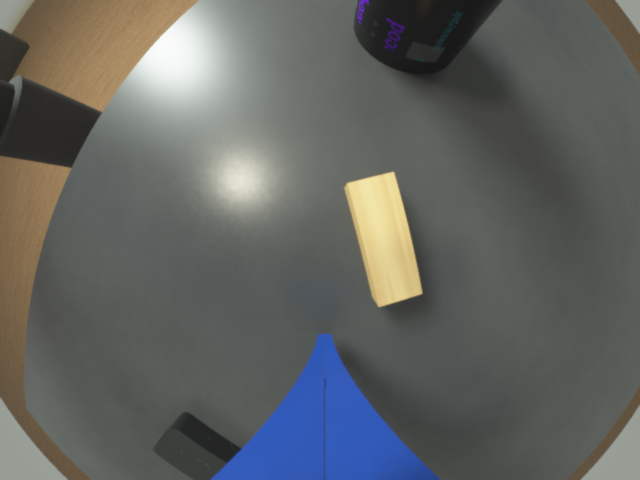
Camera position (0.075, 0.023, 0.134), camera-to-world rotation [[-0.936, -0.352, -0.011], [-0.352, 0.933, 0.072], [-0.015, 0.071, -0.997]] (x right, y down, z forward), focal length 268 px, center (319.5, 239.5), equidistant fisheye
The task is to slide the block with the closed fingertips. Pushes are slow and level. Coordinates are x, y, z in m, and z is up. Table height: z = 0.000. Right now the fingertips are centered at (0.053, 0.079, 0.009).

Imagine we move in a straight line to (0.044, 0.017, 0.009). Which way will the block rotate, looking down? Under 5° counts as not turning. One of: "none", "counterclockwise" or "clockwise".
counterclockwise
